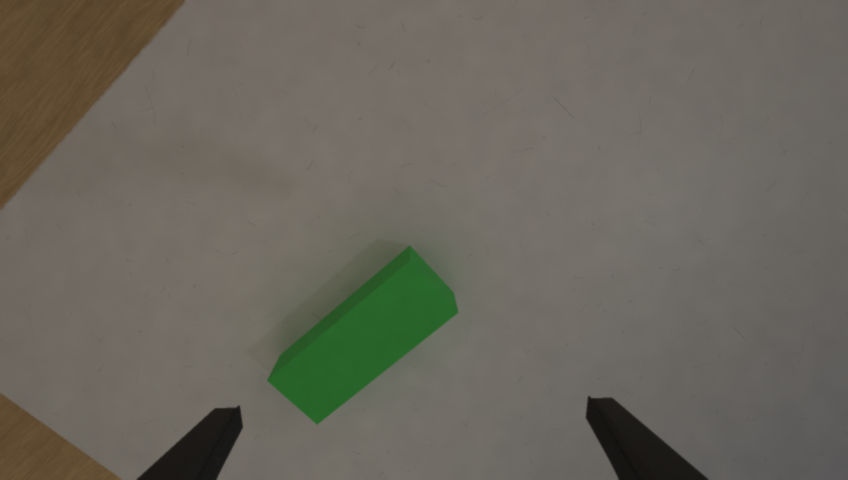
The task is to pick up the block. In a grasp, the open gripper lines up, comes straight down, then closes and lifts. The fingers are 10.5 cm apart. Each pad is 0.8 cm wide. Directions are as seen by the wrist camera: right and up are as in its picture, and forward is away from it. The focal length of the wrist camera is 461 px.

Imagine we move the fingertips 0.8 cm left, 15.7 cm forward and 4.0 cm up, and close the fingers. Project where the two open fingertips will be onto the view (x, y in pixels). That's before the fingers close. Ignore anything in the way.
(325, 260) and (488, 257)

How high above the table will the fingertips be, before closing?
2.1 cm

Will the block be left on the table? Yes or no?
Yes

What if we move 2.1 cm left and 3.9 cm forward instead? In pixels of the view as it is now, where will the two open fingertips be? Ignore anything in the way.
(228, 377) and (498, 370)

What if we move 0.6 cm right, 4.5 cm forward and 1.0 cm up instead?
(302, 347) and (563, 341)

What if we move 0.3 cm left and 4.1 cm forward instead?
(275, 375) and (542, 369)

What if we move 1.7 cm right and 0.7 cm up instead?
(297, 393) and (641, 384)
